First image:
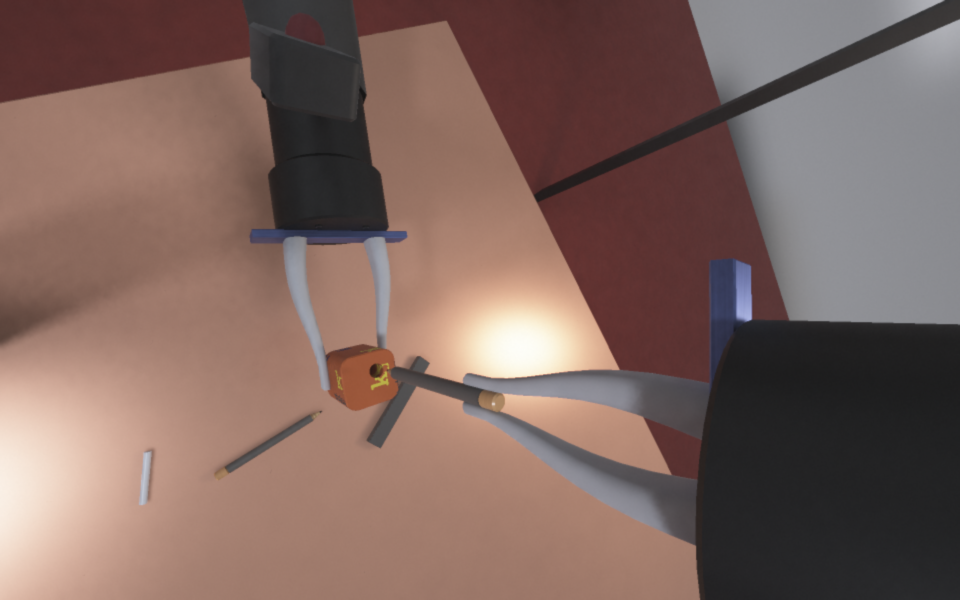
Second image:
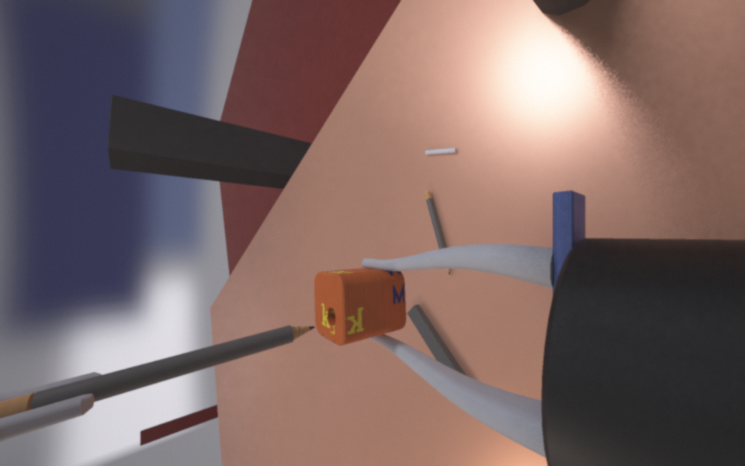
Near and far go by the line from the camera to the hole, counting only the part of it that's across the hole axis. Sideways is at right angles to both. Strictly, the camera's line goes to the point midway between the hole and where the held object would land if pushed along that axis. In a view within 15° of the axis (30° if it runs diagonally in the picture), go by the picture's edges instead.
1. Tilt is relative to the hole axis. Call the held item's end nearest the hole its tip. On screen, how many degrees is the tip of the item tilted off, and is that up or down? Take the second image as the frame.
3°, up
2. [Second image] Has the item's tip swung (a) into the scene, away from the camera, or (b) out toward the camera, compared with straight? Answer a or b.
b
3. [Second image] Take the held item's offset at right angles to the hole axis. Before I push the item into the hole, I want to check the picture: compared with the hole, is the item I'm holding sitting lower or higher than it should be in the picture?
lower
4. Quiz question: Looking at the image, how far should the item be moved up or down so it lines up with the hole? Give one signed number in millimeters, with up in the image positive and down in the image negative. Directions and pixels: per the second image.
+3.7 mm
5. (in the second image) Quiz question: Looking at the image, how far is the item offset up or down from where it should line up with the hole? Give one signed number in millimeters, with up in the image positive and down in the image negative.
-3.7 mm
